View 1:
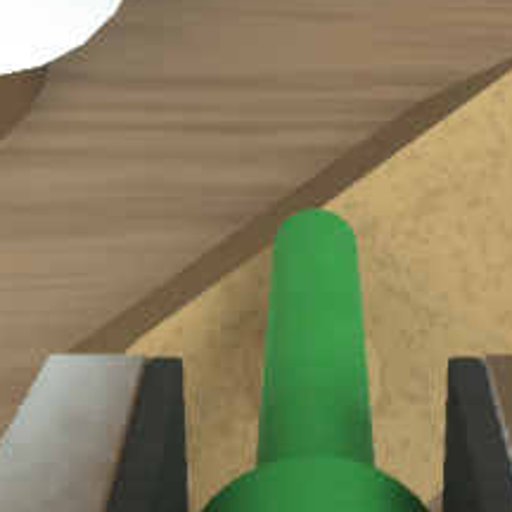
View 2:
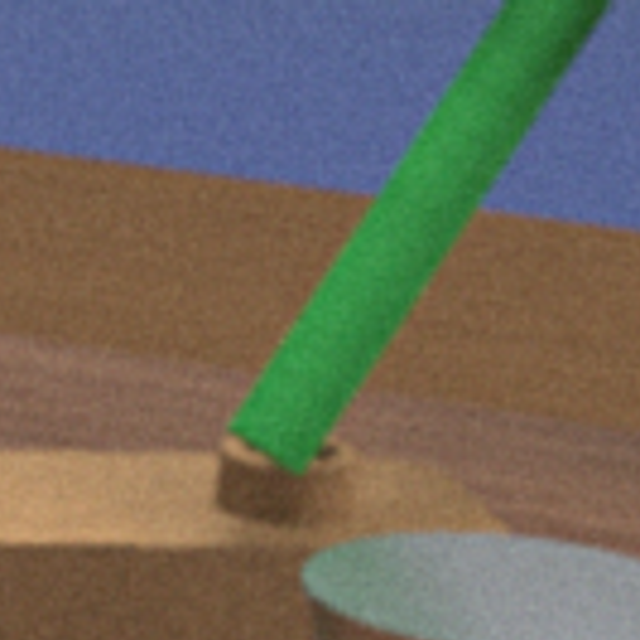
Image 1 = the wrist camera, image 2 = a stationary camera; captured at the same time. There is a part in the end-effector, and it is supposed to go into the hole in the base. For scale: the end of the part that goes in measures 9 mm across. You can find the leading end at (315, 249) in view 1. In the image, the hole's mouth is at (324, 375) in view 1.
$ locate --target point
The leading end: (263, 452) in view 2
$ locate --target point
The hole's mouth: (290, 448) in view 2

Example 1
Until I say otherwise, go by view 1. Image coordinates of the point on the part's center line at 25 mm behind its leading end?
(315, 342)
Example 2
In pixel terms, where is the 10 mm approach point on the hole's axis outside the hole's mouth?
(360, 373)
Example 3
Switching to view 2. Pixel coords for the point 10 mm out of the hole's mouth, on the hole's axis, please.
(302, 351)
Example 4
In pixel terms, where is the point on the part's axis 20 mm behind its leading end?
(378, 277)
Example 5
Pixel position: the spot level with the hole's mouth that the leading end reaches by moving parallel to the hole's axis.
(260, 478)
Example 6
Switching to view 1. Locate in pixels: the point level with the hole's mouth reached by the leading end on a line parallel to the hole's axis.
(306, 251)
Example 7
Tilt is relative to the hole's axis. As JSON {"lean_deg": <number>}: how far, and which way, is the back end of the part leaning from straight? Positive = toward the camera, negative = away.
{"lean_deg": 26}
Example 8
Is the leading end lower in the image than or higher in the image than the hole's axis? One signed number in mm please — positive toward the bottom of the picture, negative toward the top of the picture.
-13.5
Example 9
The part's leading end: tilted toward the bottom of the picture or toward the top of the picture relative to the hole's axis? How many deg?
up, 22 deg
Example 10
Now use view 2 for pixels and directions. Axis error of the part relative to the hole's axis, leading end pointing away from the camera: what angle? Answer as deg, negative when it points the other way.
-20
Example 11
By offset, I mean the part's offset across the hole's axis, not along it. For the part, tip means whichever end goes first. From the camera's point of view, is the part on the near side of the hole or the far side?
The near side.
